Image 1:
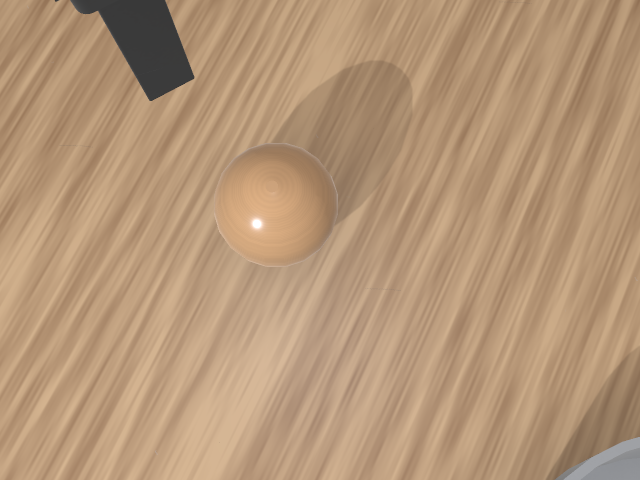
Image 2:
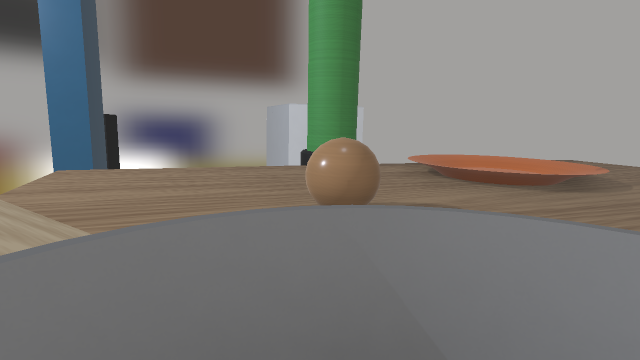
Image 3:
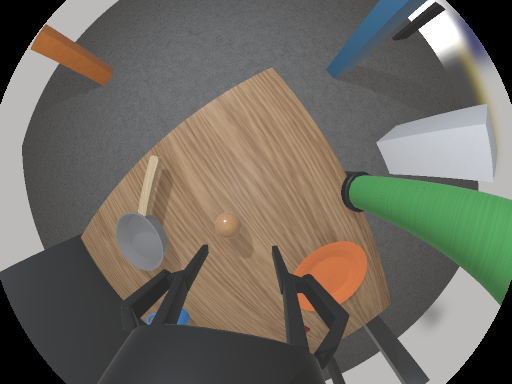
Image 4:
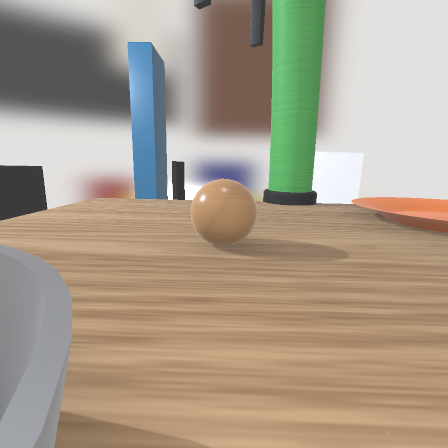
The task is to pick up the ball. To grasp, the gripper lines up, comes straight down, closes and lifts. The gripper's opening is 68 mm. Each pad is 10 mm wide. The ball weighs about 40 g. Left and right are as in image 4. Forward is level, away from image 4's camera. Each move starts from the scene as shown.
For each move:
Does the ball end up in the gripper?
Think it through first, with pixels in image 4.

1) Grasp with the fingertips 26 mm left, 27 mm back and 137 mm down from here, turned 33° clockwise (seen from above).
Open fingertips: (152, 207) and (236, 204)
Their height above the table: 28 mm
Way in: a finger hits the ball at (239, 194).
Answer: No.

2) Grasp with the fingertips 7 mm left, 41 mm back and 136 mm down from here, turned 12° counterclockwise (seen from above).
Open fingertips: (197, 214) and (236, 202)
Their height above the table: 29 mm
Way in: clear.
The fingers overlap it by 21 mm from their tips.
Width at the pads: 48 mm
Once gripped, the pads press on it about 10° from head-on.
Weight: about 40 g
Center of mass: (223, 212), 1 mm horizontally from the middle of where it's gripped
The pads can hold that.
Answer: Yes.

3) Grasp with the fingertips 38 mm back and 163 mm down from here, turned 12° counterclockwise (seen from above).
Open fingertips: (209, 254) and (243, 232)
Their height above the table: 2 mm
Way in: clear.
The fingers overlap it by 48 mm from their tips.
Width at the pads: 49 mm
Once gripped, the pads press on it head-on.
Weight: about 40 g
Center of mass: (223, 212), 5 mm horizontally from the middle of where it's gripped
The pads can hold that.
Answer: Yes.
